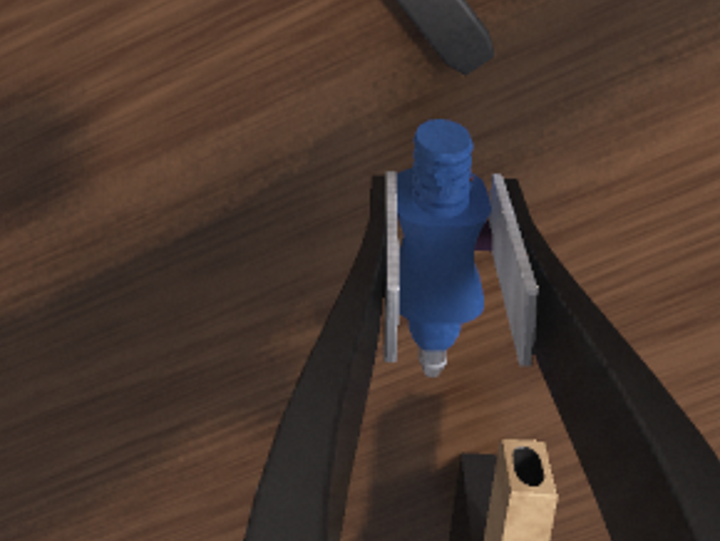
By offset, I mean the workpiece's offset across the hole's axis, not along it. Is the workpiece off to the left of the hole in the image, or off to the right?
It's off to the left.
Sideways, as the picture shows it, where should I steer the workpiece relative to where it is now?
Further right
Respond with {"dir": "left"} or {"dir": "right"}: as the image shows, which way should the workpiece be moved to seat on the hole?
{"dir": "right"}
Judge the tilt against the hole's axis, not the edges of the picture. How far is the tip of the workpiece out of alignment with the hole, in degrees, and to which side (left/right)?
3 degrees, right
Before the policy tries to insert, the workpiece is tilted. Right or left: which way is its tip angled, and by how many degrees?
Right, 3 degrees
